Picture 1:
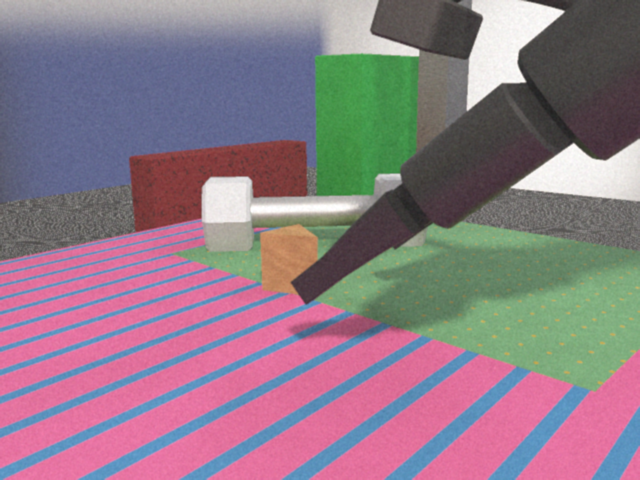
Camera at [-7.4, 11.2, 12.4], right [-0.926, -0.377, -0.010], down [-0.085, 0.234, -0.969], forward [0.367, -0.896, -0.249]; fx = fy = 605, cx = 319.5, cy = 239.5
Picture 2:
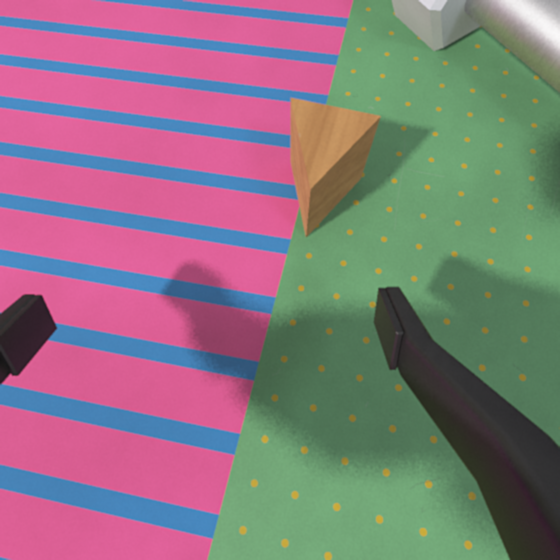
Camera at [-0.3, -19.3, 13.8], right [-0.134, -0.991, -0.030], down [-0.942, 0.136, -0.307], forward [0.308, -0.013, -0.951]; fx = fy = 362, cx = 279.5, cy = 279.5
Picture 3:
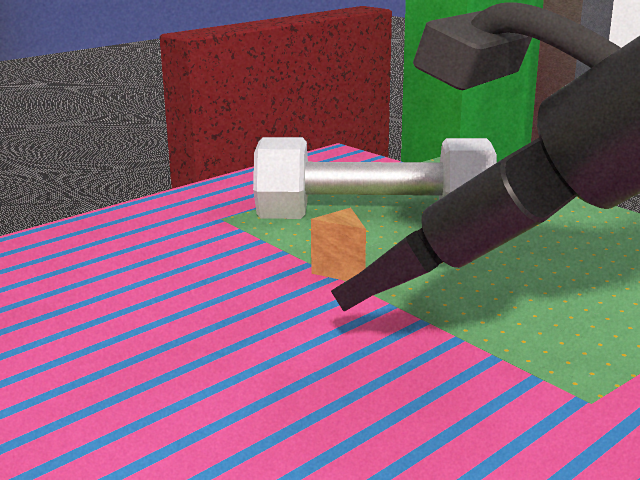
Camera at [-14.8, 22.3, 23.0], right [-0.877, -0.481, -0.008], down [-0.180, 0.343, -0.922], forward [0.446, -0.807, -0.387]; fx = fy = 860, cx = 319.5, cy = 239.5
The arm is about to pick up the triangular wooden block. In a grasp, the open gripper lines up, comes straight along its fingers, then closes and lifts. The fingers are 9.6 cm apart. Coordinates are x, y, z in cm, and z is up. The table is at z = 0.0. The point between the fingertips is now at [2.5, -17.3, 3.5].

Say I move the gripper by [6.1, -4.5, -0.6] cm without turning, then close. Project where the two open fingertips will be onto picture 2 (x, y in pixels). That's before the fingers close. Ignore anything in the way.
[192, 136] and [458, 128]

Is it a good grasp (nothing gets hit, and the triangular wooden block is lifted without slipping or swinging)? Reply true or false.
true

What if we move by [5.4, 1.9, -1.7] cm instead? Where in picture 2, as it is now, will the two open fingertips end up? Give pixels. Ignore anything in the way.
[37, 193] and [285, 186]
